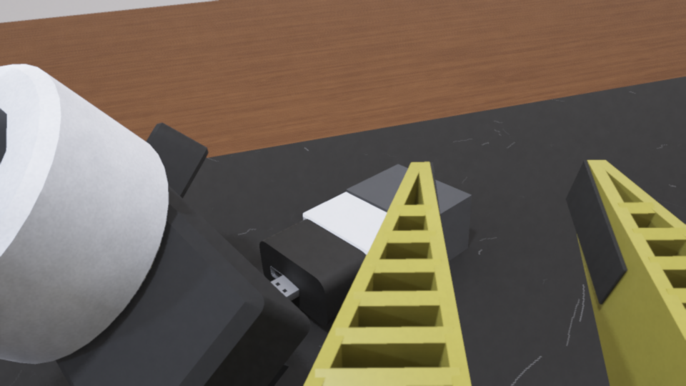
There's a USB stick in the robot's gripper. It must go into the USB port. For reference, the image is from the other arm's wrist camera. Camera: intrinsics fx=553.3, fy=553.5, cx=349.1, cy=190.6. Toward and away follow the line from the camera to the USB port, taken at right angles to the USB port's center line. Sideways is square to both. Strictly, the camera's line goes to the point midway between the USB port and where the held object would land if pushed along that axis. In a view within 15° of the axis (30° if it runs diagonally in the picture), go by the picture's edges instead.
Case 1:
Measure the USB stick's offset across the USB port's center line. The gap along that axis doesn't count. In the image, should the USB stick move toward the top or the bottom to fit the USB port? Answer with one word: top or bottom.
top
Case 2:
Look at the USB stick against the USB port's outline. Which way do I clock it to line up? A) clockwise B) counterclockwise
B
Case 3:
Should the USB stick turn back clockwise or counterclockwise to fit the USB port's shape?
counterclockwise
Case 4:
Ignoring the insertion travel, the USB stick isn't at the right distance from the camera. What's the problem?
It's too close to the camera.
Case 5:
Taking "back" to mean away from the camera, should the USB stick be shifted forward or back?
back
